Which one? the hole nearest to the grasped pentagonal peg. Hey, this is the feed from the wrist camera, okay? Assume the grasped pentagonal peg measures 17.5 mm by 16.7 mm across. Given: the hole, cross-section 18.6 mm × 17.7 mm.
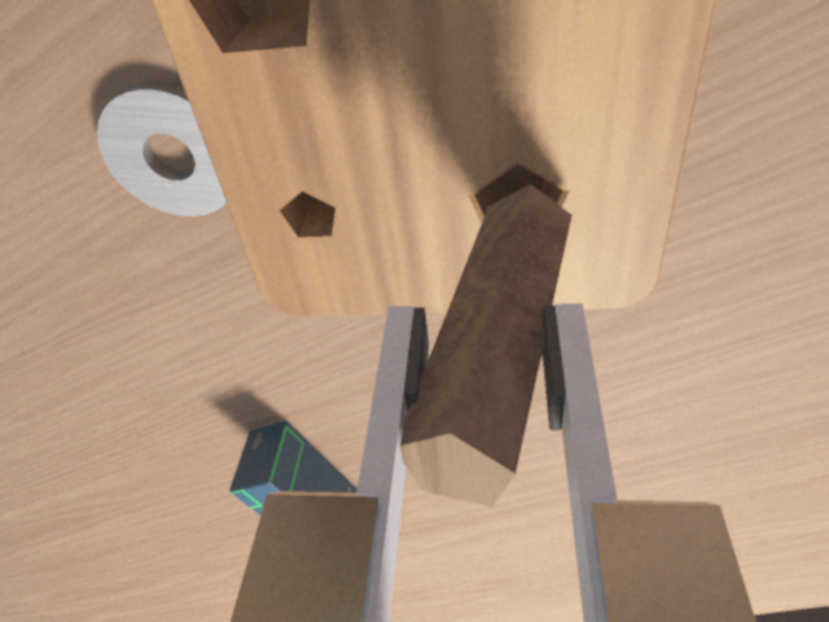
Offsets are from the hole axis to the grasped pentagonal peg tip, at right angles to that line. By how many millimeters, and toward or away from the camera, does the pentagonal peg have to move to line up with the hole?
2 mm toward the camera.
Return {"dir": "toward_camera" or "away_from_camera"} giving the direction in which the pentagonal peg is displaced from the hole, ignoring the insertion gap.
{"dir": "away_from_camera"}
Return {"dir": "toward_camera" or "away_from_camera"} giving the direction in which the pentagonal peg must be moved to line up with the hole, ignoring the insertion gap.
{"dir": "toward_camera"}
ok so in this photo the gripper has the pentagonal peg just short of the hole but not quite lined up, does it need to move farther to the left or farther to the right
farther to the left
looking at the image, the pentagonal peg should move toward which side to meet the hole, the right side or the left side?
the left side
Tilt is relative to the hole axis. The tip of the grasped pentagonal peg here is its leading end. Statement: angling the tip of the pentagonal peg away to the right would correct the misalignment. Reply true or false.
false
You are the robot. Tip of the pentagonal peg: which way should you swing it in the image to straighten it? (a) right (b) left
b
